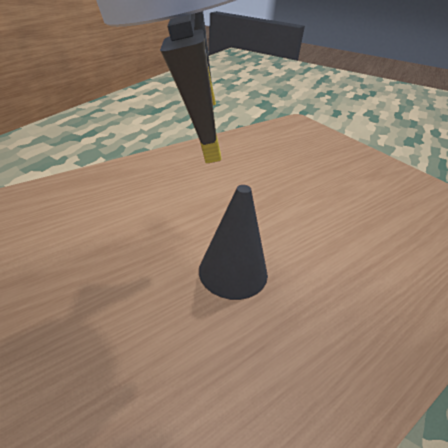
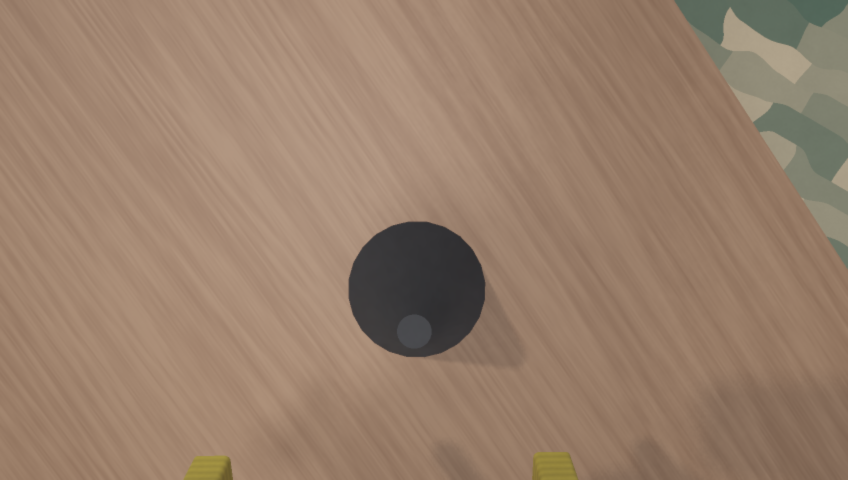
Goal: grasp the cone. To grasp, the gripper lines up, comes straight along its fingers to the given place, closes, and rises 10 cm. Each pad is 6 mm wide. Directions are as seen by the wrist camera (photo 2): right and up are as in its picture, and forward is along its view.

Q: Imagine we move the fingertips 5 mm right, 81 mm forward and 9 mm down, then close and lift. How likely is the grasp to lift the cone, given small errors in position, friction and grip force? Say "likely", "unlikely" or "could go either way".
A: unlikely

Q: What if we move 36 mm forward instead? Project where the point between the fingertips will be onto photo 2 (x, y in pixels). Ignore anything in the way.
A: (390, 424)

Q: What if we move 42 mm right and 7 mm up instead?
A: (561, 438)

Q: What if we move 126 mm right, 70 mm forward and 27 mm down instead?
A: (764, 473)

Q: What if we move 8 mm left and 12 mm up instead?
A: (347, 415)

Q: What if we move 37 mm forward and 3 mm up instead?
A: (390, 413)

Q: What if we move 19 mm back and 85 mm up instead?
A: (376, 84)
